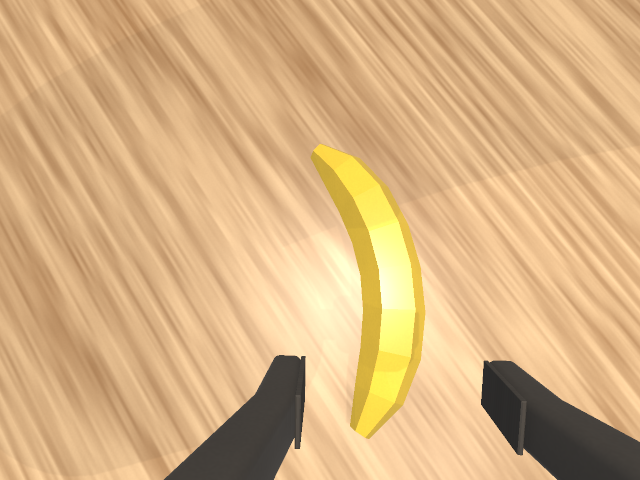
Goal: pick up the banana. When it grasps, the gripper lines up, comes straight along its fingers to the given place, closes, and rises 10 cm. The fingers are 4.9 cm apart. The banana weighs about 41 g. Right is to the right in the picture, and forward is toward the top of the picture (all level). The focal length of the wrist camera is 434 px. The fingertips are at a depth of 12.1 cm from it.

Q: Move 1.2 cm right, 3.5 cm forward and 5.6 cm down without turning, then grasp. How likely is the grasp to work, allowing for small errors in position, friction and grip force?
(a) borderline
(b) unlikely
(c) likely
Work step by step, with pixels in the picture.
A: Open fingertips: (339, 281) and (455, 283)
Their height above the table: 1.1 cm
Way in: clear.
The fingers overlap it by 1.4 cm from their tips.
Width at the pads: 2.5 cm
Once gripped, the pads press on it about 10° from head-on.
Weight: about 41 g
Center of mass: (377, 273)
The pads can hold that.
Answer: c
